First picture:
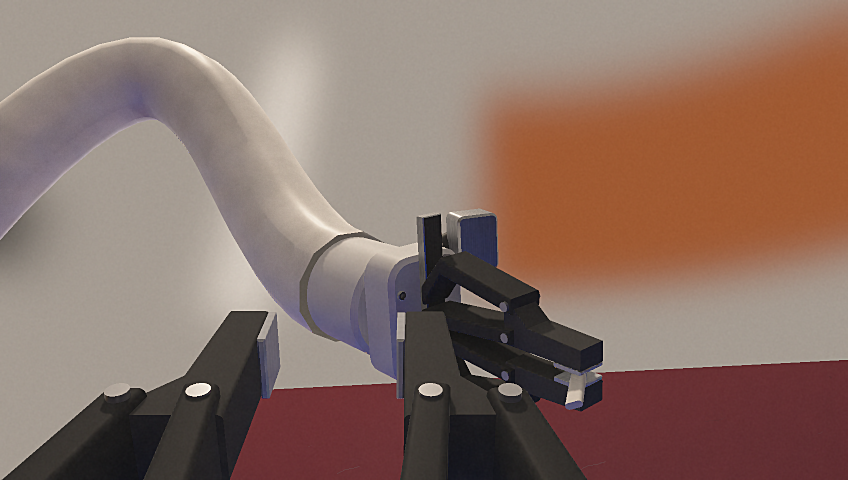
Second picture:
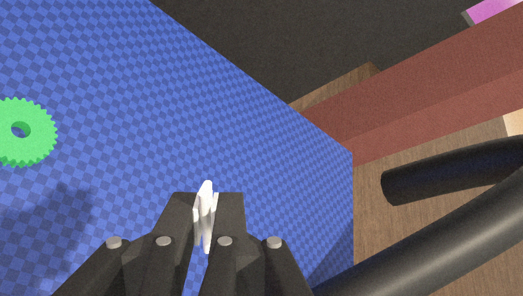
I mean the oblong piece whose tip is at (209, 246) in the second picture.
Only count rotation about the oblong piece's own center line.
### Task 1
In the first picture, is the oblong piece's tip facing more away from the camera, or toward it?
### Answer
toward
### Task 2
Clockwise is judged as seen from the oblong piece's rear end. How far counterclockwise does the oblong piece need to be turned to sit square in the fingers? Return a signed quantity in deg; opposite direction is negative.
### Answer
22
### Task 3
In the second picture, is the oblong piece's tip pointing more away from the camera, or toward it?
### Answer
away
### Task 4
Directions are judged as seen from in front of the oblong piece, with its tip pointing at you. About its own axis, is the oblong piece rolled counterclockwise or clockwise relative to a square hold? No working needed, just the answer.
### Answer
counterclockwise
